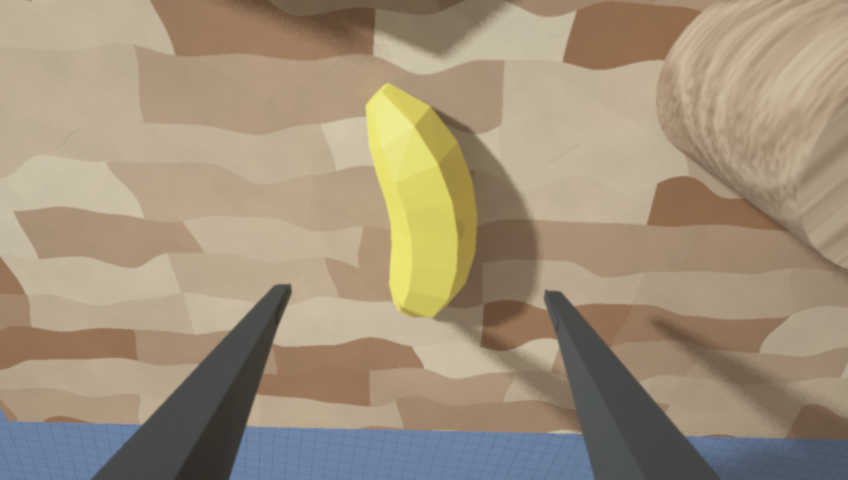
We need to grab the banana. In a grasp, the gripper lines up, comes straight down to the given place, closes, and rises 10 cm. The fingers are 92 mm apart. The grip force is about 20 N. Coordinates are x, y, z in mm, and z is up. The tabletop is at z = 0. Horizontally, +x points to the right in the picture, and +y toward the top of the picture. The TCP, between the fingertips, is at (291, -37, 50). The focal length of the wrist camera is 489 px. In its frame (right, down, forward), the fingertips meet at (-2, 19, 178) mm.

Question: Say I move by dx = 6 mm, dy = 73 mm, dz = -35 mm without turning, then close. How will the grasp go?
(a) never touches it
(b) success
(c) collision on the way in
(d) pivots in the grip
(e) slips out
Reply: a

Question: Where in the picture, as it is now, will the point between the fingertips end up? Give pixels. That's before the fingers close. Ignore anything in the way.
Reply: (436, 64)

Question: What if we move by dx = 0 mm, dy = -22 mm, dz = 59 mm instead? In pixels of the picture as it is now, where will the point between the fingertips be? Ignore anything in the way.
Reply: (415, 476)

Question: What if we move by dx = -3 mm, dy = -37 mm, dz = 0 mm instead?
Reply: (411, 367)
